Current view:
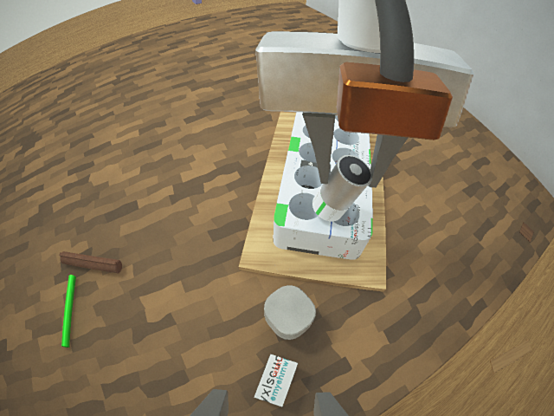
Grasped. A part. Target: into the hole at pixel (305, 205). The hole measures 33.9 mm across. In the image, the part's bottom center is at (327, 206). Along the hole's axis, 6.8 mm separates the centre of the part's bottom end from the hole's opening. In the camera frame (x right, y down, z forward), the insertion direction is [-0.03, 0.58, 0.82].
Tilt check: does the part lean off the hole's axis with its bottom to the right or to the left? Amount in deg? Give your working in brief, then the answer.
Bottom at (327, 206)
50 mm back along its center line: (349, 177)
If it were straight, that would be at (337, 173)
The difference has a component of 13.4 px to the right
At about 1.15 px/mm, that's 13.4 / 1.15 = 11.7 mm
Its top leans asin(11.7 / 50) = 14° that way, so its bottom points to the left
So: 14 degrees left
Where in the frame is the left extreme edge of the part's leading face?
(312, 201)
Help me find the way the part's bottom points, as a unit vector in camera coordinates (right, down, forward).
[-0.25, 0.50, 0.83]
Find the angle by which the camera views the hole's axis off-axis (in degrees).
36
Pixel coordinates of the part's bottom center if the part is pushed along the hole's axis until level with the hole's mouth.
(326, 210)
